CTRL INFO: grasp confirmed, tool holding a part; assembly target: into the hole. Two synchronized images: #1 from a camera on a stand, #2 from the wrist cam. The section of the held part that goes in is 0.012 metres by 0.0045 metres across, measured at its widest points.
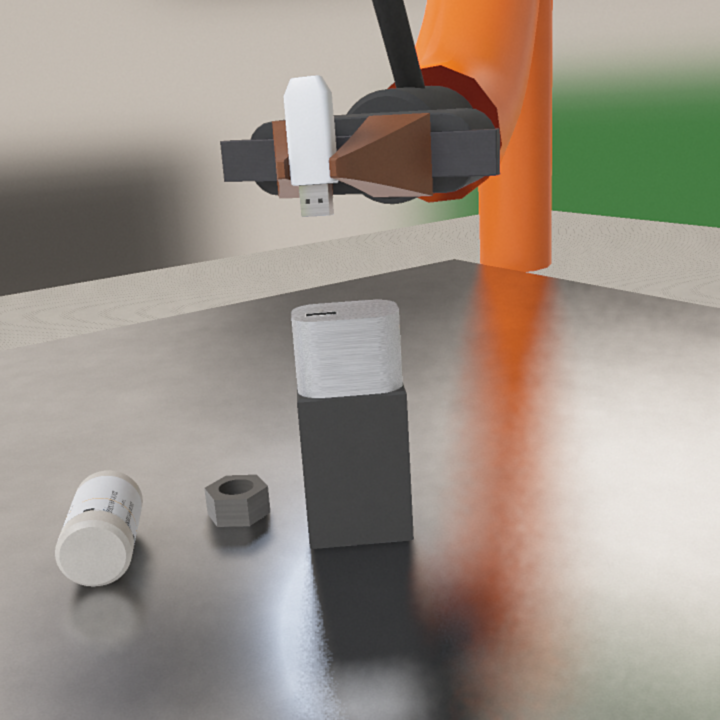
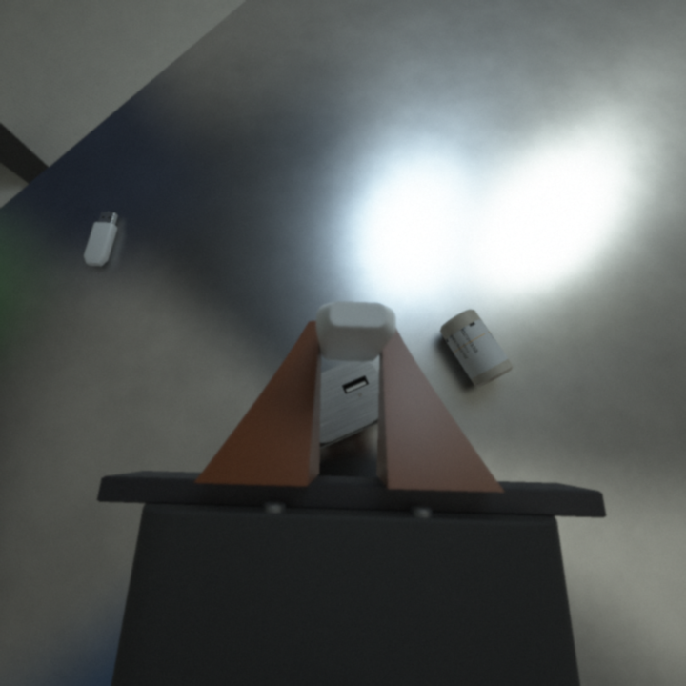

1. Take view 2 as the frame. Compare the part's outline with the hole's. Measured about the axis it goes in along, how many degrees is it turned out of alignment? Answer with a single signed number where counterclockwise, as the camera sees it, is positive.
-25 degrees
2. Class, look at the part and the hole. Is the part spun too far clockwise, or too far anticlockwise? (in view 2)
clockwise
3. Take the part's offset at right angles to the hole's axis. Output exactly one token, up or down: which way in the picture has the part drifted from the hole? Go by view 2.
up
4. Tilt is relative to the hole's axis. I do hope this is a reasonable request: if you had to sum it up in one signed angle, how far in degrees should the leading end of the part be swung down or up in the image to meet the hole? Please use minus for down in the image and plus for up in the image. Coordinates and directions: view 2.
-5°
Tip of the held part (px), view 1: (317, 215)
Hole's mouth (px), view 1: (321, 314)
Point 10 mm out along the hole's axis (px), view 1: (319, 289)
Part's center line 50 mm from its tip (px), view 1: (306, 79)
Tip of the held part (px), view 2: (348, 355)
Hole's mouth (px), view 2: (355, 384)
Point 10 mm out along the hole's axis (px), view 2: (355, 380)
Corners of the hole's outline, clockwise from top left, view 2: (341, 385), (365, 375), (369, 384), (345, 394)
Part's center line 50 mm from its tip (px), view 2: (357, 314)
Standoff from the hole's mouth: 39.8 mm
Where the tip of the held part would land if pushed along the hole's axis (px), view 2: (348, 376)
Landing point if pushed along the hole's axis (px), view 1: (325, 316)
